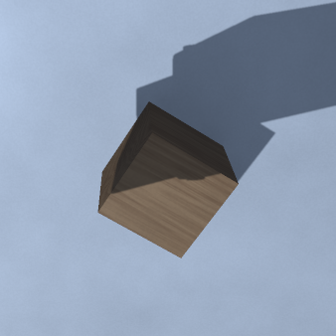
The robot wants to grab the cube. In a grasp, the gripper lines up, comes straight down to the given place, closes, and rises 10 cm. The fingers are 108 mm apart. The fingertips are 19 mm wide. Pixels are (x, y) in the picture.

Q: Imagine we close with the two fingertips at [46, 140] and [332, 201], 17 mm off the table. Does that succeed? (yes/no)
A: yes
